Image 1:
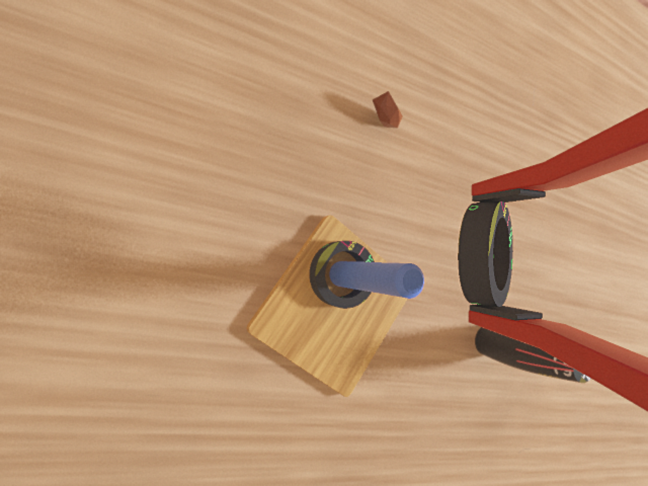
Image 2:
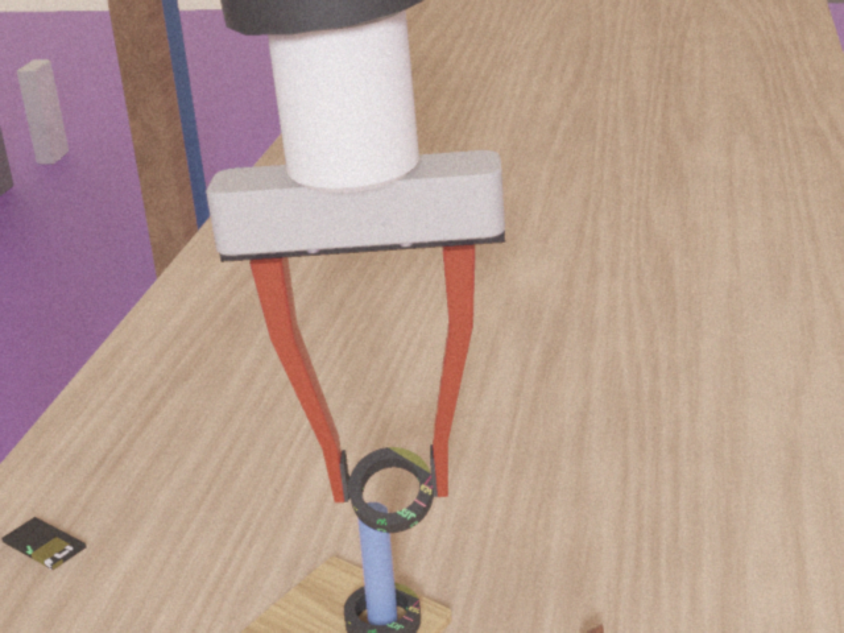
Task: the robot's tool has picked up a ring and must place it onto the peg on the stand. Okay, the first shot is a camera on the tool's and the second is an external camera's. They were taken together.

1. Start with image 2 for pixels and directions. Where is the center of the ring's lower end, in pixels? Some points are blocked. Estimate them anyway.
(392, 494)
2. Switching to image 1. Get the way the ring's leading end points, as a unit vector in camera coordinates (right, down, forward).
[-0.79, -0.02, 0.61]
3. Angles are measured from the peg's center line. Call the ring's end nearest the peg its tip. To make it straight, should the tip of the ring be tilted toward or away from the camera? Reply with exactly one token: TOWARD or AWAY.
AWAY
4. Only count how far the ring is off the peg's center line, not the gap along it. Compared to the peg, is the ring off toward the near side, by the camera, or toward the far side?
Toward the far side, 13 mm.
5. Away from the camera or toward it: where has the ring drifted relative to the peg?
Away from it
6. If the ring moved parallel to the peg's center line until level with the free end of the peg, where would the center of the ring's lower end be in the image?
(441, 253)
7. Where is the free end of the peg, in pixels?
(413, 281)
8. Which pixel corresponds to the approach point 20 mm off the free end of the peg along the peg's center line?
(451, 285)
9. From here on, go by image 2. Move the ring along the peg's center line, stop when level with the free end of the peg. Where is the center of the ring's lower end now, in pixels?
(395, 526)
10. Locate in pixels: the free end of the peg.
(372, 507)
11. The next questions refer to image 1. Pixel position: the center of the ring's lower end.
(473, 253)
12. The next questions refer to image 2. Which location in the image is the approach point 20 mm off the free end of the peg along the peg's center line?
(368, 469)
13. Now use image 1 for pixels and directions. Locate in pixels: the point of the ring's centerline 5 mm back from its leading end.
(489, 253)
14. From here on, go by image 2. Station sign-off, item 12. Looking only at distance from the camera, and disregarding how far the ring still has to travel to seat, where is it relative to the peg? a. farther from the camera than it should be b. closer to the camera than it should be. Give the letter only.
b
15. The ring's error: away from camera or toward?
Toward the camera.
